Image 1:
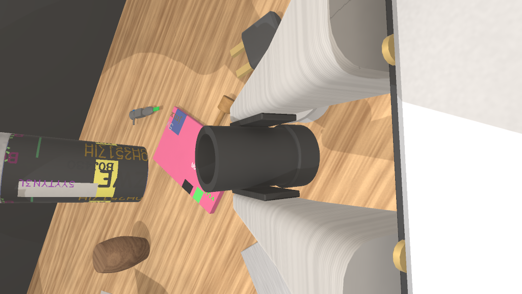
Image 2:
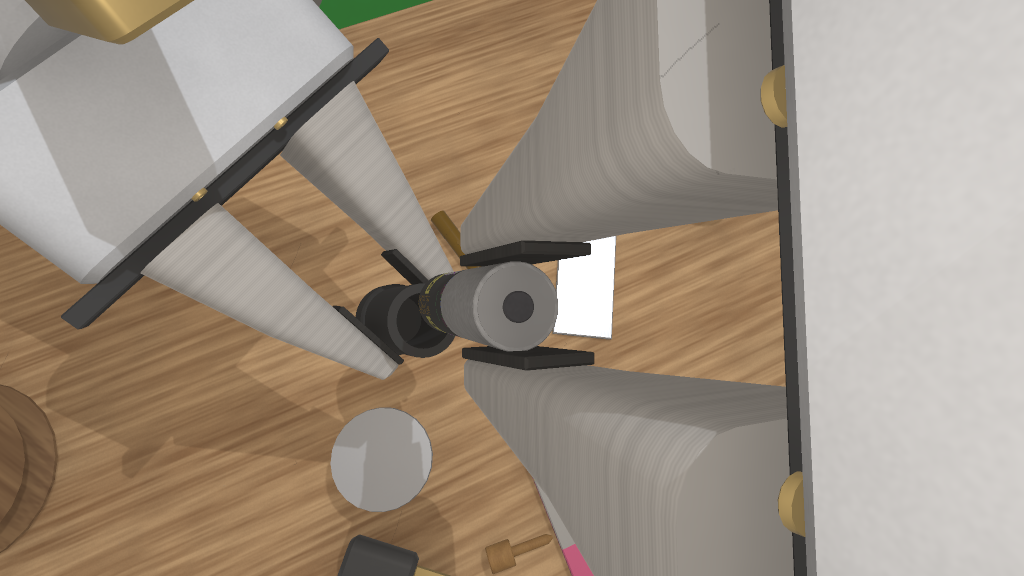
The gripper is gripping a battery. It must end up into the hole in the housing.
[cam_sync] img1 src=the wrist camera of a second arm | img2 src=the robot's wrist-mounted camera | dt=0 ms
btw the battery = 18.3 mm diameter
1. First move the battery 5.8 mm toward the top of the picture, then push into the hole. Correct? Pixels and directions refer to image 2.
Not yet. That move goes the wrong way. Tilt the battery's tail end 8 deg to the far side, pivoting on its leading end. Move the battery 5.8 mm toward the bottom of the picture. Then guide it straight in.
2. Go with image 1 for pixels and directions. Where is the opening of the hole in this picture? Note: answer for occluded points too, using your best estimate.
(205, 158)
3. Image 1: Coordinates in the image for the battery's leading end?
(141, 174)
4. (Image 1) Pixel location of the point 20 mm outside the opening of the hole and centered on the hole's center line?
(151, 160)
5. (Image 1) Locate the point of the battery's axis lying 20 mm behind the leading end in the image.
(69, 170)
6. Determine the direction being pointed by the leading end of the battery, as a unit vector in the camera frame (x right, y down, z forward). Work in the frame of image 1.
[0.80, 0.11, 0.59]
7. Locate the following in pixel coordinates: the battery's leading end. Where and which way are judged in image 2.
(447, 302)
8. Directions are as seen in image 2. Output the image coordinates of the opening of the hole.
(424, 320)
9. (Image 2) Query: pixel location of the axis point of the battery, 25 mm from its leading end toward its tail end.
(467, 303)
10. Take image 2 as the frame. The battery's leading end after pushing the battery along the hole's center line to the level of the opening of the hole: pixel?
(423, 303)
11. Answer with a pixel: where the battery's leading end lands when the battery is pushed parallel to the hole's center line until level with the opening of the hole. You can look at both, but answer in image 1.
(209, 169)
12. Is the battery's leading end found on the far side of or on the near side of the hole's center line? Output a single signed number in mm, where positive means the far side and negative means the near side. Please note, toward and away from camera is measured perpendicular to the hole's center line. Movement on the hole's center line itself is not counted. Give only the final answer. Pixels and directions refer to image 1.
-3.9
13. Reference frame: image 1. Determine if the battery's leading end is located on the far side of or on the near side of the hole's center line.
near side
